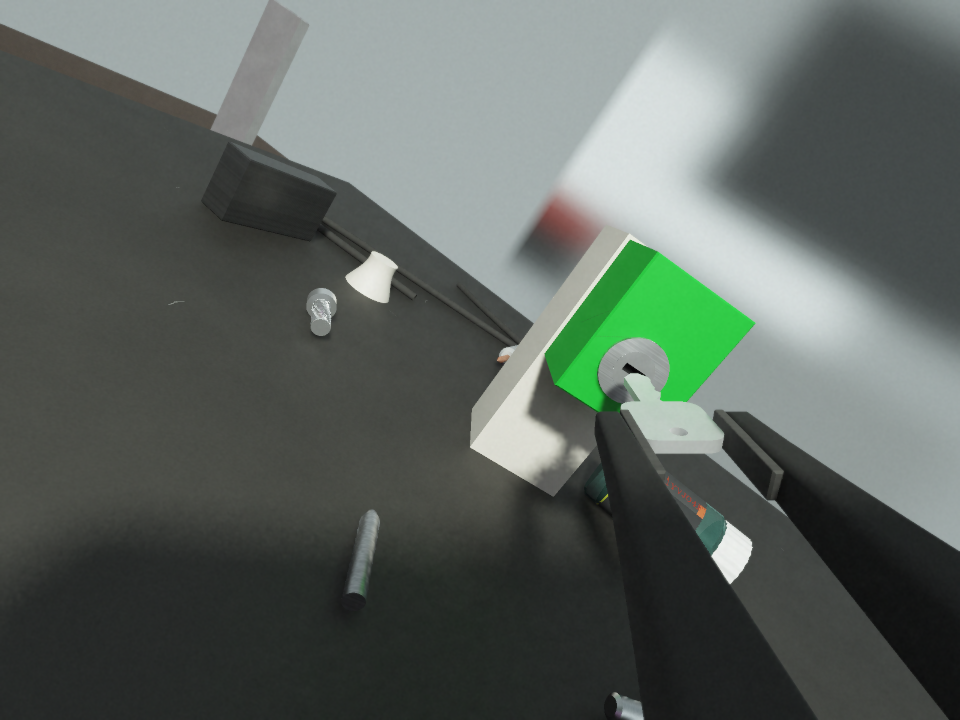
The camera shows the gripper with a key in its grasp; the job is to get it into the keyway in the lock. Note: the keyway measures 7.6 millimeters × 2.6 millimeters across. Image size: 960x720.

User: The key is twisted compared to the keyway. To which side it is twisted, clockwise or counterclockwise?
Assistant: Counterclockwise
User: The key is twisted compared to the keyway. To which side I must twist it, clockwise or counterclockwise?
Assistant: Clockwise
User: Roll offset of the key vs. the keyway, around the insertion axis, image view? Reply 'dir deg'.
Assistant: ccw 34
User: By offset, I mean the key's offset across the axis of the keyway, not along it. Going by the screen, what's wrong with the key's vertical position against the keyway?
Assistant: It's high
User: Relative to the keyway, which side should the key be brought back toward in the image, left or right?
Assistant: Right
